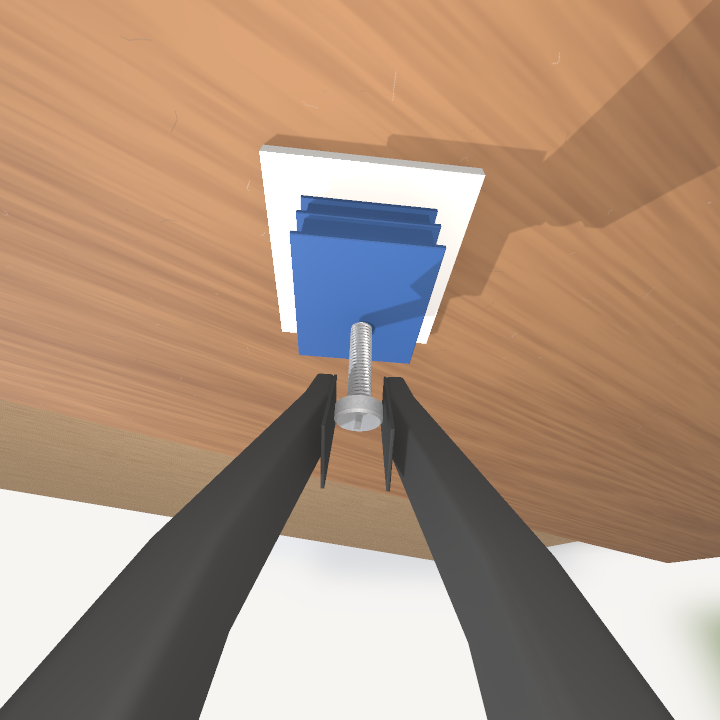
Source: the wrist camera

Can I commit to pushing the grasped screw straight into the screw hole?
Not yet. Swing the grasped screw's back end 4 degrees towards the camera, pivoting on its tip. Shift the grasped screw 1.4 mm right and 3.6 mm away from the camera. Then guide it straight in.
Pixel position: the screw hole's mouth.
[364, 329]
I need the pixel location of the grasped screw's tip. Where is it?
[361, 328]
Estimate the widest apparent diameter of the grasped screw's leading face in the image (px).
21
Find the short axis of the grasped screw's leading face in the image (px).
13
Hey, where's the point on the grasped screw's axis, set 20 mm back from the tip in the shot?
[360, 363]
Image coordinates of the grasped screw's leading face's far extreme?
[361, 335]
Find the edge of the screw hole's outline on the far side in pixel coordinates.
[364, 337]
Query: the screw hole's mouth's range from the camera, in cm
16.5 cm
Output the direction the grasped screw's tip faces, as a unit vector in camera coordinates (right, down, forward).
[0.03, -0.81, 0.58]
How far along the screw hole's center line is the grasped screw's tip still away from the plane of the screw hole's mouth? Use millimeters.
3.1 mm
